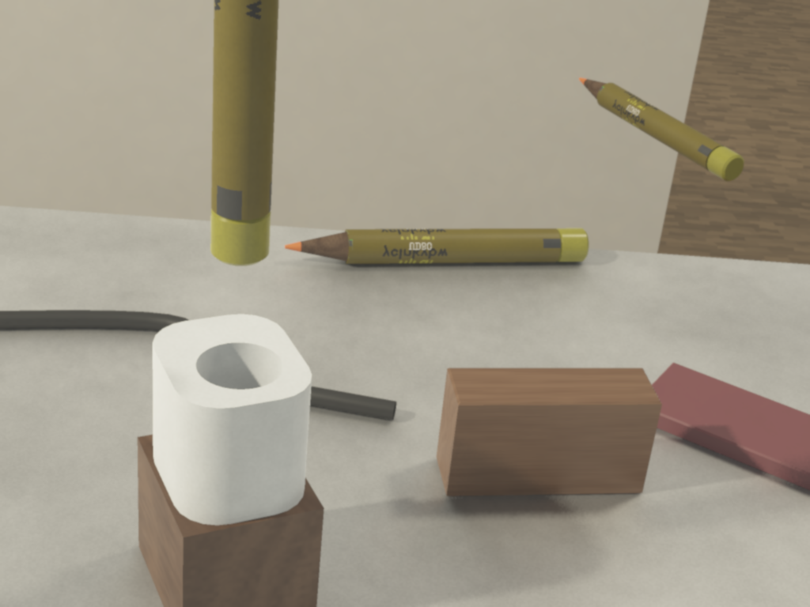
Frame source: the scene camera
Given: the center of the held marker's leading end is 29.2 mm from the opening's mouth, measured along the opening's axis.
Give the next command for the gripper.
It's lined up and straight, so slide it straight in.
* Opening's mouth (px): x=239, y=365
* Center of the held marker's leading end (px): x=239, y=254
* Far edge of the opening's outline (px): x=240, y=342
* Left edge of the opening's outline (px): x=195, y=364
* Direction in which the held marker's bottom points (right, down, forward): [-0.08, 0.87, 0.49]
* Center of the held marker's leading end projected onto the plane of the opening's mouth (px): x=236, y=361
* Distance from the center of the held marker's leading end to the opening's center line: 1.7 mm
